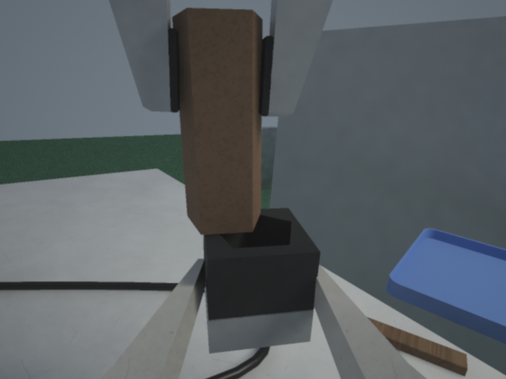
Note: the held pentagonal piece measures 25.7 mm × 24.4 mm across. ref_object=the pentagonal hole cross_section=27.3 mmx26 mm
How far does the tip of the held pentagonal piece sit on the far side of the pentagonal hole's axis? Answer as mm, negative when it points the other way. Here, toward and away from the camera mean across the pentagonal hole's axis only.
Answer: +6.3
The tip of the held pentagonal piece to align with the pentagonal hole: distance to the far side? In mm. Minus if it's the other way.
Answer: -6.3
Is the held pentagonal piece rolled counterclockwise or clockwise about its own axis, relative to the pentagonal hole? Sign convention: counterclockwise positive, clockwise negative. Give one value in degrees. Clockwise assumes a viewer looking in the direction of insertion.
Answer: -2.7
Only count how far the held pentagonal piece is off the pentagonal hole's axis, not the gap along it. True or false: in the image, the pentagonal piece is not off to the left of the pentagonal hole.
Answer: False
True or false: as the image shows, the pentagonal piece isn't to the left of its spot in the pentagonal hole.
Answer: False
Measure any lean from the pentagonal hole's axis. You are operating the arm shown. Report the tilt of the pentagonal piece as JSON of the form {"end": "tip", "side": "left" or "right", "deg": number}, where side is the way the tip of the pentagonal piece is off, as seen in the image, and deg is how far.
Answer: {"end": "tip", "side": "right", "deg": 1.8}
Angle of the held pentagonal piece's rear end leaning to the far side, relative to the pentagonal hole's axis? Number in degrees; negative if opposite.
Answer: -0.2
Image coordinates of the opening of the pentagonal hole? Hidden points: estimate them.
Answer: [254, 229]
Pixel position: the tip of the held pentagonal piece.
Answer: [225, 218]
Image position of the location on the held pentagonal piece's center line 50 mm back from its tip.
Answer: [220, 58]
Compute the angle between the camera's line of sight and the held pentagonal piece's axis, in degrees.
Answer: 65.8°
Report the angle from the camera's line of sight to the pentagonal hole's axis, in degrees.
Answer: 64.1°
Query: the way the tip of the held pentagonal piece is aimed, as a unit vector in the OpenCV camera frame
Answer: [0.00, 0.94, 0.35]
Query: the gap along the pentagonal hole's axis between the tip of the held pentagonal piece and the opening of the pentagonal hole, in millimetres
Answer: 0.7 mm
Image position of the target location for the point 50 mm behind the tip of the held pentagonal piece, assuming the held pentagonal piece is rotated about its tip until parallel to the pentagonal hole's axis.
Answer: [225, 59]
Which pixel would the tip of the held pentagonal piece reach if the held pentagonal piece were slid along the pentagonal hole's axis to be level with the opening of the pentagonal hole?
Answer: [225, 220]
